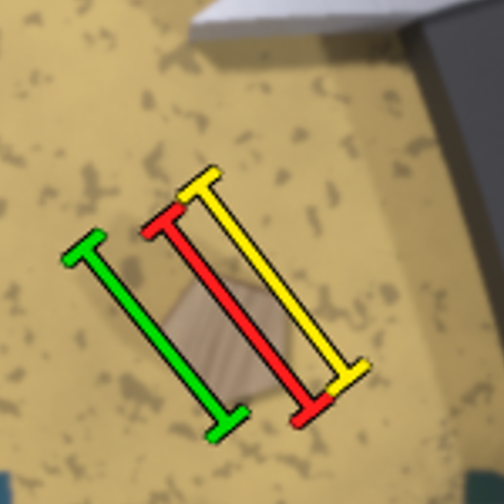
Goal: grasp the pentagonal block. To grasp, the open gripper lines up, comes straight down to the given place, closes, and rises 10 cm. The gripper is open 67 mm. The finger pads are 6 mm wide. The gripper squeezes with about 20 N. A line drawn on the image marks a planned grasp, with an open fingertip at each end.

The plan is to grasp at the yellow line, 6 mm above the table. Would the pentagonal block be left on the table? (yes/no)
yes
